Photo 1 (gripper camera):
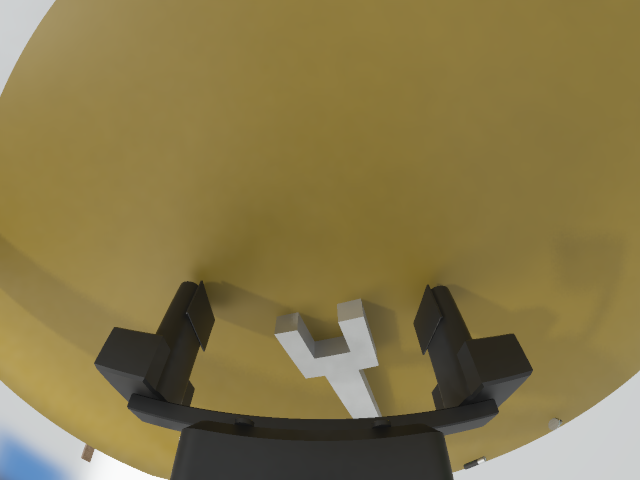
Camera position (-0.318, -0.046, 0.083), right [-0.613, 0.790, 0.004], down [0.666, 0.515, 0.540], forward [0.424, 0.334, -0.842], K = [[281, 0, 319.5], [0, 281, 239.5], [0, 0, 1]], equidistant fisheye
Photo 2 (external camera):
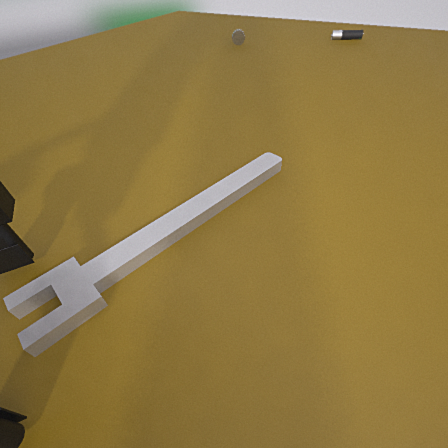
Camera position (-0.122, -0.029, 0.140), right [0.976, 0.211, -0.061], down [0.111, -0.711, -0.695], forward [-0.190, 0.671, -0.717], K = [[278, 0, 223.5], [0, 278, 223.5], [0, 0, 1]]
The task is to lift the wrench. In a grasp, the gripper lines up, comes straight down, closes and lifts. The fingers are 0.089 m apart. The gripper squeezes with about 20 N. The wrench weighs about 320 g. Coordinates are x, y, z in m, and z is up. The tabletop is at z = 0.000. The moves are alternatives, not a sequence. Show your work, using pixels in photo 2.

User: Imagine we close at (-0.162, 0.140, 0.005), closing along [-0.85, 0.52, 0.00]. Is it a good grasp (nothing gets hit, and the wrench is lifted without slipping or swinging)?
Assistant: Open fingertips: (193, 164) and (276, 209)
Their height above the table: 0.005 m
Way in: clear.
The fingers overlap it by 0.006 m from their tips.
Width at the pads: 0.017 m
Once gripped, the pads press on it head-on.
Weight: about 320 g
Center of mass: (166, 230), 0.065 m horizontally from the middle of where it's gripped
The pads can hold that.
Answer: Yes.

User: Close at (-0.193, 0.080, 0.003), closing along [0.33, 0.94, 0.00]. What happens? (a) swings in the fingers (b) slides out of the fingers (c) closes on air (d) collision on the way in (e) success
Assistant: Open fingertips: (117, 290) and (204, 199)
Their height above the table: 0.003 m
Way in: a finger hits the wrench at (202, 192).
Answer: d

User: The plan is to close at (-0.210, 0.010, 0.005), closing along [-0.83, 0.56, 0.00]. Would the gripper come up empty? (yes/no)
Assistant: Open fingertips: (53, 281) and (131, 408)
Their height above the table: 0.005 m
Way in: a finger hits the wrench at (28, 288).
Answer: yes

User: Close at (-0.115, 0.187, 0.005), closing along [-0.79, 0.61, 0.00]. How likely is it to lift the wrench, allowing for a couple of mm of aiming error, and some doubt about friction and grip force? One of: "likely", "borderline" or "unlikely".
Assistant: Open fingertips: (257, 137) and (338, 177)
Their height above the table: 0.005 m
Way in: clear.
Between the pads: nothing. They close 0.004 m to the side of it.
Answer: unlikely
